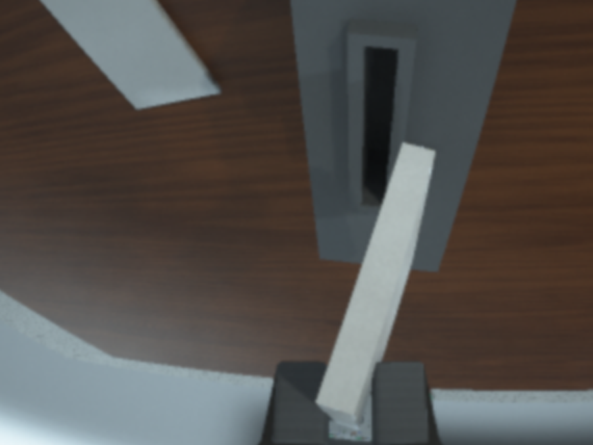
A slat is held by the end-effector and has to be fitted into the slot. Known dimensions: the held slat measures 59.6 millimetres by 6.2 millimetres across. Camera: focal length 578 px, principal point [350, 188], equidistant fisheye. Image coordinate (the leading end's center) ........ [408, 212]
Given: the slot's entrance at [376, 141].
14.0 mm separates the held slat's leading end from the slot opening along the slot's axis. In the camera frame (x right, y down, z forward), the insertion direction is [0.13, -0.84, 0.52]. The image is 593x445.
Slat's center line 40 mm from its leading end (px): [355, 382]
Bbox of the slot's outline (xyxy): [361, 47, 398, 208]
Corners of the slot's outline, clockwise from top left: [364, 47], [398, 50], [384, 208], [361, 205]
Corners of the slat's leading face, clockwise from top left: [402, 141], [435, 150], [412, 259], [391, 253]
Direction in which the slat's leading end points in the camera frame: [0.31, -0.86, 0.41]
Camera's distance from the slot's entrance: 13.3 cm
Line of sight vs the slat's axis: 66 degrees
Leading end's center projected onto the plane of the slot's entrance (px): [413, 162]

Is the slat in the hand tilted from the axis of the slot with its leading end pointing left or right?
Right

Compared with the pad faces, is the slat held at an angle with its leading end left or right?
Right

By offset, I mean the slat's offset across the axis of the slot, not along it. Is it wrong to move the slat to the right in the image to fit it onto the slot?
Yes

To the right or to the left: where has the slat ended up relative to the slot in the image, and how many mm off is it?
To the right, 9.2 mm

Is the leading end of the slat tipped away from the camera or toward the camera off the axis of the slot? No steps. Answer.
Toward

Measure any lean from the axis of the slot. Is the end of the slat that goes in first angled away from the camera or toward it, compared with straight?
toward

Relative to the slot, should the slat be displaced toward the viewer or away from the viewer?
Toward the viewer

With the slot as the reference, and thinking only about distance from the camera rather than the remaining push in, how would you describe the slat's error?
Further from the camera than the target
